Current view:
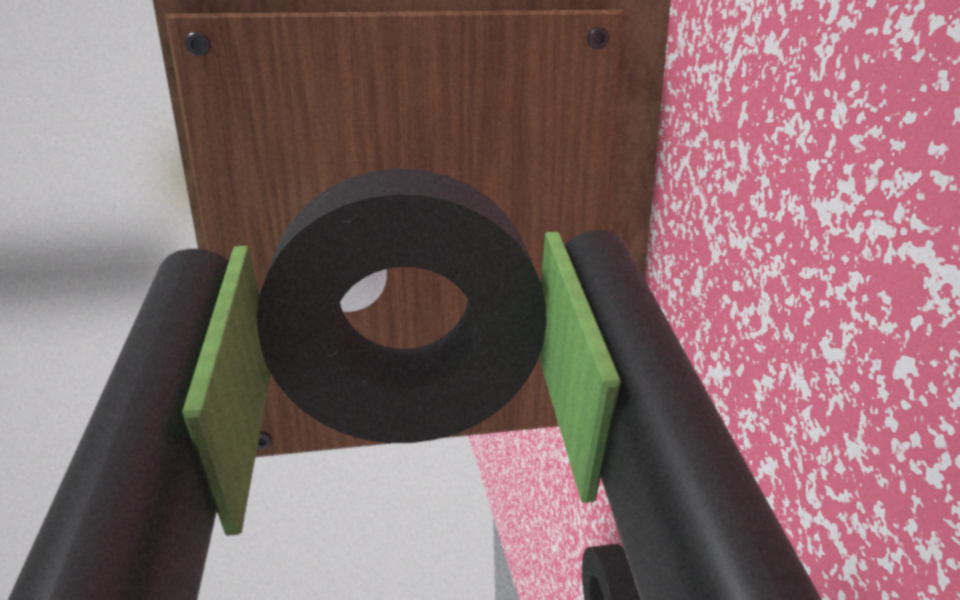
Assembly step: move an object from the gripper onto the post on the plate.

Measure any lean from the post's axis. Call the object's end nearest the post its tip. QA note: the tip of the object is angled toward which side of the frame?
Right

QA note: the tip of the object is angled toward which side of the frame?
Right

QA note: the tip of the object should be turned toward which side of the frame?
Left

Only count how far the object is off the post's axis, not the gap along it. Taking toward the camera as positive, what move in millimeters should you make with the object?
-14.3 mm

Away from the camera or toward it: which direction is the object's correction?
Away from the camera.

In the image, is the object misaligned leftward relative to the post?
No

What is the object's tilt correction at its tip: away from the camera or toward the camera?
The tip needs 5° away from the camera.
